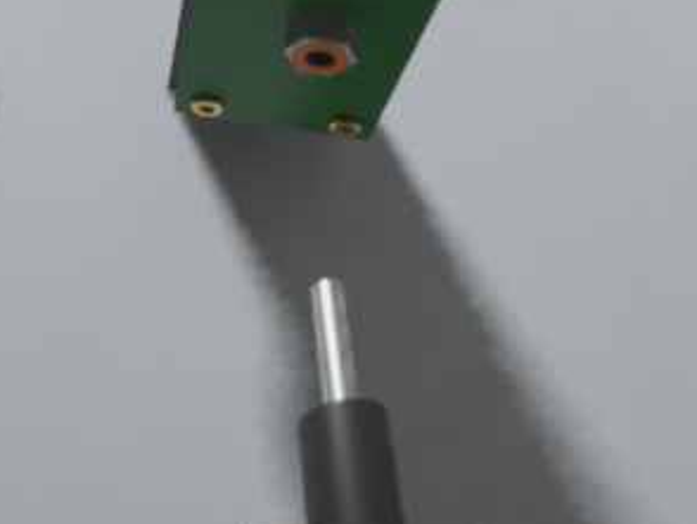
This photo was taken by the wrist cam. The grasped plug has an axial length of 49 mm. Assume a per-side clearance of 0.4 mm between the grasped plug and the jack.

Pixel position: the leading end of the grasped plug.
(326, 284)
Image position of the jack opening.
(320, 59)
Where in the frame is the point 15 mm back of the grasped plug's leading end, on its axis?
(340, 396)
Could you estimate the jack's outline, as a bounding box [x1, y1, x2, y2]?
[304, 50, 336, 67]
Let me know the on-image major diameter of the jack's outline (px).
32 px
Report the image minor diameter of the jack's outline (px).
17 px
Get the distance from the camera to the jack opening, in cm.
15.4 cm
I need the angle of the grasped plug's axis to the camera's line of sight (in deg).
57 deg
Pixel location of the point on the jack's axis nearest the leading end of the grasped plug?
(300, 290)
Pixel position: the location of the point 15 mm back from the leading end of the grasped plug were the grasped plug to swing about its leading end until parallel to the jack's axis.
(317, 409)
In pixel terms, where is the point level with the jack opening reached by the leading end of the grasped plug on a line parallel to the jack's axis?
(342, 52)
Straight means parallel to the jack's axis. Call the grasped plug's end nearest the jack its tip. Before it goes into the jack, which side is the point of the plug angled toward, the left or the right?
It's angled toward the left.
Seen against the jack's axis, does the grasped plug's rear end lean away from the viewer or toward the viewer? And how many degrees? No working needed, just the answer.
Toward, 13 deg
